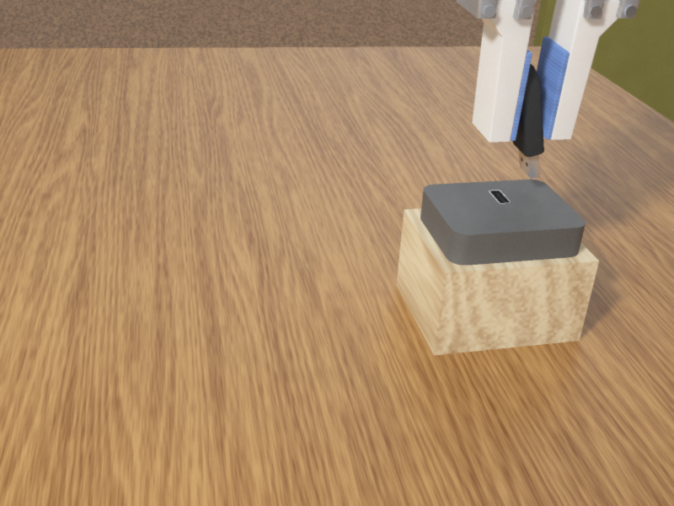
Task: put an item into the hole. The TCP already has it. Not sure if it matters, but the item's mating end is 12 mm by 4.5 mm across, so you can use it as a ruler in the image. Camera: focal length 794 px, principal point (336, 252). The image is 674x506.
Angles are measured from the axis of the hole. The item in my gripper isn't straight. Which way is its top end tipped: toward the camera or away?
Toward the camera.
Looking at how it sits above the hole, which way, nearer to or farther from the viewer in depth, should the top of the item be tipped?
Away from the viewer
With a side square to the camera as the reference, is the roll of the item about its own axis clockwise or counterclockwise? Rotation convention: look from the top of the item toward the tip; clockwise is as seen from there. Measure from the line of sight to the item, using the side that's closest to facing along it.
Counterclockwise
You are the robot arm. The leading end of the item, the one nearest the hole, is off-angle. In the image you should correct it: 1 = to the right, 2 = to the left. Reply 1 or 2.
2
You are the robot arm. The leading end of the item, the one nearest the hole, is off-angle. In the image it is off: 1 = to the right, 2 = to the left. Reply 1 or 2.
1
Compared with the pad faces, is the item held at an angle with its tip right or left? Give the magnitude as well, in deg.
14° right
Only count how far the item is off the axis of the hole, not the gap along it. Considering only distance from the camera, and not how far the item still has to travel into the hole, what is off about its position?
It is too far from the camera
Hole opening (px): (499, 196)
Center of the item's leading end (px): (529, 171)
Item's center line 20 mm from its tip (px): (527, 131)
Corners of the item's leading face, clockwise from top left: (519, 167), (528, 164), (540, 176), (530, 179)
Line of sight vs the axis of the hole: 65°
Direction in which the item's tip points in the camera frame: [0.19, 0.81, 0.55]
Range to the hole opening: 35.6 cm
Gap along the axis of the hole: 7 mm
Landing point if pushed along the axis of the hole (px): (527, 186)
